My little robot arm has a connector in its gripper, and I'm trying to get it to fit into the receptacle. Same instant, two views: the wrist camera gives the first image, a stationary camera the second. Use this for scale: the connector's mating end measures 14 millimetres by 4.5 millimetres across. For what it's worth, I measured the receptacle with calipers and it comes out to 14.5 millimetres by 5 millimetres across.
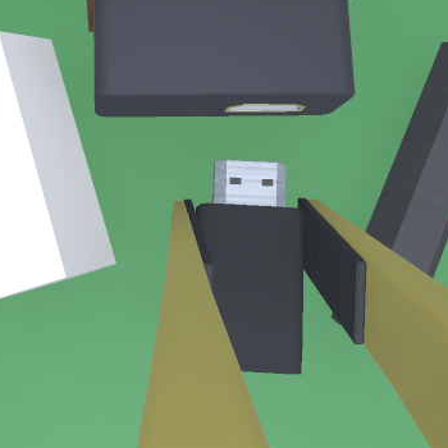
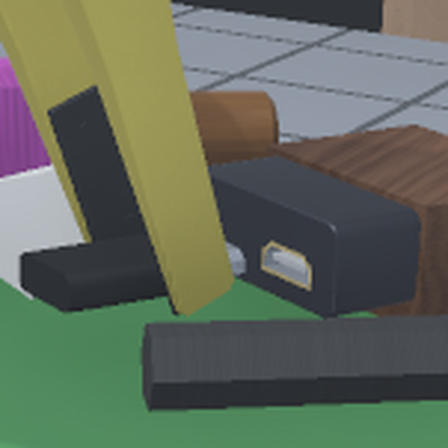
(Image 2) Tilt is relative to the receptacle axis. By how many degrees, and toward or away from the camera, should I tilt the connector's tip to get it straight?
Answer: 4 degrees, away from the camera.
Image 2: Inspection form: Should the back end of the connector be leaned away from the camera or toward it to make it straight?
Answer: The back end should be leaned 4° toward the camera.
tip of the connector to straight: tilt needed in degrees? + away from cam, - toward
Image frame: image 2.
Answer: +4°
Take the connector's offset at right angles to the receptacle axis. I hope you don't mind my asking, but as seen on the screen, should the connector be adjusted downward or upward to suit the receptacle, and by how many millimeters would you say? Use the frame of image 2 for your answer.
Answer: Downward, 4.3 mm
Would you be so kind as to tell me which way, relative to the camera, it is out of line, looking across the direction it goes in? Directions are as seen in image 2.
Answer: Away from the camera
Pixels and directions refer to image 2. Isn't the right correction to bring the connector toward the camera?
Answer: Yes
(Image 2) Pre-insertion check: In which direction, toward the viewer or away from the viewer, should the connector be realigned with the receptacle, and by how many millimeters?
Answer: Toward the viewer, 3.0 mm
